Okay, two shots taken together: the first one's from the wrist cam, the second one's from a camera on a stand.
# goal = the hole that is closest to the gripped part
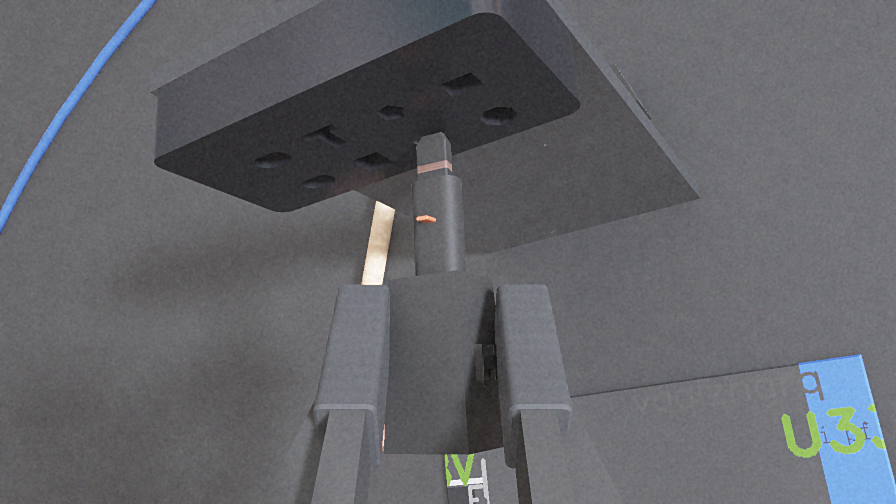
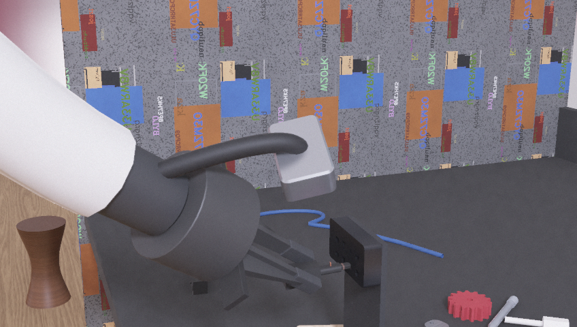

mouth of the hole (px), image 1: (432, 140)
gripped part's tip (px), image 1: (434, 136)
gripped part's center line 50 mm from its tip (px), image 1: (446, 396)
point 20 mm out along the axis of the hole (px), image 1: (440, 234)
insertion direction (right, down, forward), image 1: [-0.08, -0.95, 0.30]
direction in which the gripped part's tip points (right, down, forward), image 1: [-0.05, -0.98, 0.17]
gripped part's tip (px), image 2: (350, 265)
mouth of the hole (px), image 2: (349, 266)
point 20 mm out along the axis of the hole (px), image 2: (328, 269)
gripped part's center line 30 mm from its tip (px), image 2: (316, 271)
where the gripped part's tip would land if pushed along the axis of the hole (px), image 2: (350, 265)
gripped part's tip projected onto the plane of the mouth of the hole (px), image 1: (434, 133)
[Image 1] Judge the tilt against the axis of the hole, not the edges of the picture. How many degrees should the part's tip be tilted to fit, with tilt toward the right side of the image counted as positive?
-2.0°
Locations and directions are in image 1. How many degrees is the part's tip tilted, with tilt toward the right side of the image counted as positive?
2.0°
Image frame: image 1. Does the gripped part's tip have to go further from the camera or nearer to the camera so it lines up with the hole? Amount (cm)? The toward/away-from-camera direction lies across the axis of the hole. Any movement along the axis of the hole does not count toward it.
further, 0.3 cm
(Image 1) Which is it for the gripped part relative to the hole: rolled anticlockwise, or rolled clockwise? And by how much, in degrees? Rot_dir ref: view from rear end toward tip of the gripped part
clockwise, 0.7 degrees
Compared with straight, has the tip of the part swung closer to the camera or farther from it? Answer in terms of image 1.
closer
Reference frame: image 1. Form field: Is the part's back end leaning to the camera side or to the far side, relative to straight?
The back end leans 7.5° to the far side.
